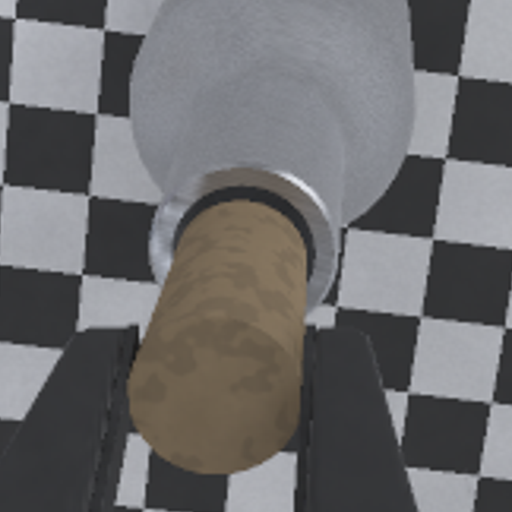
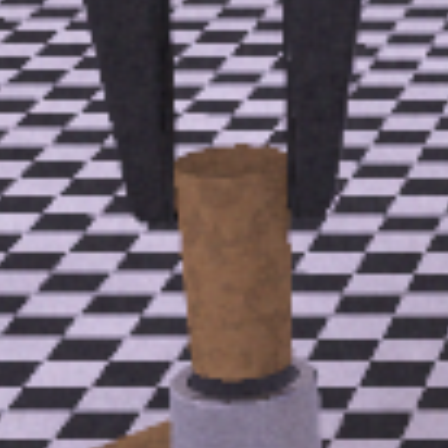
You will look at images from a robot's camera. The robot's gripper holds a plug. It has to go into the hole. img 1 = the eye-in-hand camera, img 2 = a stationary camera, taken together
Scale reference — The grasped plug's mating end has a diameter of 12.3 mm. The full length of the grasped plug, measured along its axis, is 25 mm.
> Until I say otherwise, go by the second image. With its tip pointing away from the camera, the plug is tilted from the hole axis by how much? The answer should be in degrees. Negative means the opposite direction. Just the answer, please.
0.0
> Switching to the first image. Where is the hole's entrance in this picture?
[243, 252]
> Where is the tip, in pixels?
[241, 261]
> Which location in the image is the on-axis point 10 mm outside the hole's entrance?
[234, 300]
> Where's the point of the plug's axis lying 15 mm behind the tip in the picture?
[226, 337]
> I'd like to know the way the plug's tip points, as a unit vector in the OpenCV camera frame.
[0.00, -0.29, 0.96]
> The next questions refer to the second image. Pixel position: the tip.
[242, 361]
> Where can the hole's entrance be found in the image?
[243, 377]
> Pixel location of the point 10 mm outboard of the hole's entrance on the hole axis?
[238, 297]
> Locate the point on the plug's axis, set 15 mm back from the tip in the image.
[235, 240]
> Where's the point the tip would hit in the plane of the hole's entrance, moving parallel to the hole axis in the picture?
[243, 377]
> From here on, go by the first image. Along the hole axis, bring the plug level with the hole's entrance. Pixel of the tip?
[243, 252]
